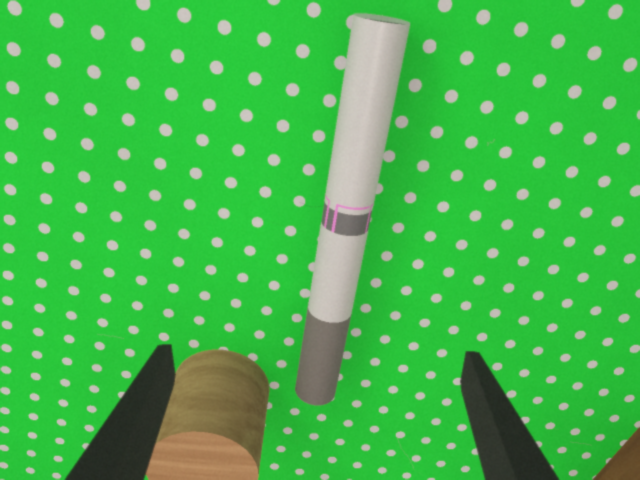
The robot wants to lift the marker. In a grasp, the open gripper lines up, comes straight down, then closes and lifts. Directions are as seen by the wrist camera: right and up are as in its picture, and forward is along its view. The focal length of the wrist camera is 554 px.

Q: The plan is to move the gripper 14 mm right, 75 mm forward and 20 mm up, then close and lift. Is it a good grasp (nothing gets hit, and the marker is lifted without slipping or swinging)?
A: Yes

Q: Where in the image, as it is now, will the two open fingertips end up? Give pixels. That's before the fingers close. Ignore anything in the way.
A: (271, 257) and (447, 261)

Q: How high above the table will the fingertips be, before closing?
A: 6 mm

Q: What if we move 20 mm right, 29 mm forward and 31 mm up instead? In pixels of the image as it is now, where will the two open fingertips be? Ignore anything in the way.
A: (277, 219) and (509, 224)

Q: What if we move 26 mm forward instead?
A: (200, 337) and (436, 343)
